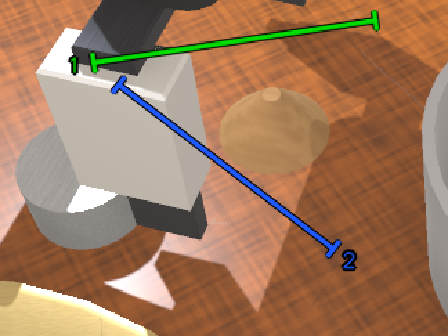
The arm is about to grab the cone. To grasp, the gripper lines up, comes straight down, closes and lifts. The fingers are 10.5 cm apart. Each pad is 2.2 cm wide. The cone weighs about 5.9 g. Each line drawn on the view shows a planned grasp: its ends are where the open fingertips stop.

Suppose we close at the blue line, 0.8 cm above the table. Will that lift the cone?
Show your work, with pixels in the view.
Open fingertips: (118, 84) and (333, 248)
Way in: clear.
Between the pads: nothing. They close 0.4 cm to the side of it.
Answer: No.
